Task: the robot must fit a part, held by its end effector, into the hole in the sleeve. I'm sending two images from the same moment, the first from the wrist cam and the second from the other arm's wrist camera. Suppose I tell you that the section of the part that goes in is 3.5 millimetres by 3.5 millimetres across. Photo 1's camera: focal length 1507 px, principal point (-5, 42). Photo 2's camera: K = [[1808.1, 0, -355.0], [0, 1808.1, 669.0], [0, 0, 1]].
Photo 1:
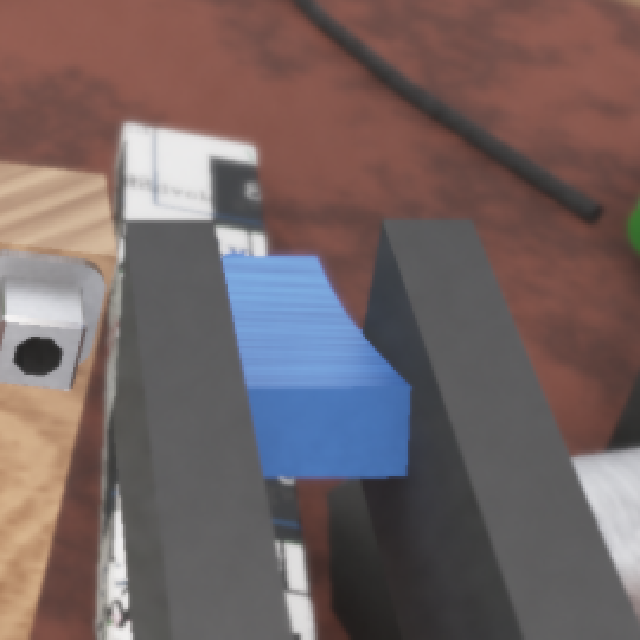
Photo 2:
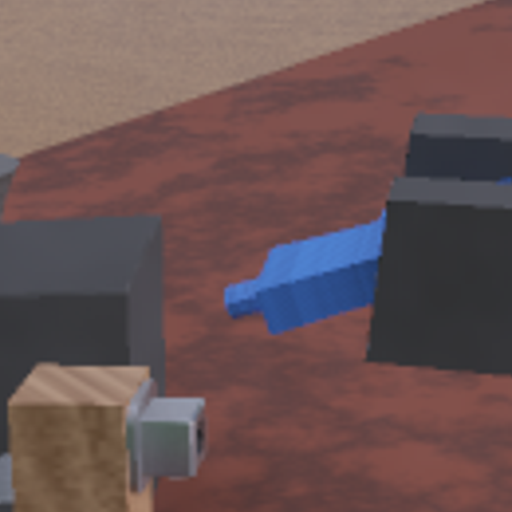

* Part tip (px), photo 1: (234, 272)
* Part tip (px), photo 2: (229, 303)

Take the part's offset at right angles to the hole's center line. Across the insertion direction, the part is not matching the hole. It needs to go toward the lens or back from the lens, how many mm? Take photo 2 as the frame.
Toward the lens, 9.5 mm.

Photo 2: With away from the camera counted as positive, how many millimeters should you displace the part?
-9.5 mm
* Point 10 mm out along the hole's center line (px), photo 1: (43, 438)
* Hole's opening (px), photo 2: (200, 438)
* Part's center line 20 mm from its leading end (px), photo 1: (283, 365)
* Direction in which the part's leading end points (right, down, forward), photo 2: [-0.78, 0.15, 0.61]
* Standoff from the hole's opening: 0.7 mm

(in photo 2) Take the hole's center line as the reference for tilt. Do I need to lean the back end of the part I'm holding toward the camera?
No.

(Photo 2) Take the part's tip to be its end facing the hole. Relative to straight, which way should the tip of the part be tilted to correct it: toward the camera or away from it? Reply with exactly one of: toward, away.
toward
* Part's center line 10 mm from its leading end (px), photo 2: (316, 278)
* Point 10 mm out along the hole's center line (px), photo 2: (292, 440)
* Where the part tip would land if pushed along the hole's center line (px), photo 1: (233, 268)

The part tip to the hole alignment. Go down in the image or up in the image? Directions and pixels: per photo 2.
Down

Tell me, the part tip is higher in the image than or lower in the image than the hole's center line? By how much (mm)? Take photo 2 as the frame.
15.4 mm higher
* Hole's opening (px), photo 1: (38, 356)
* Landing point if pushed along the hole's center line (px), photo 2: (224, 303)
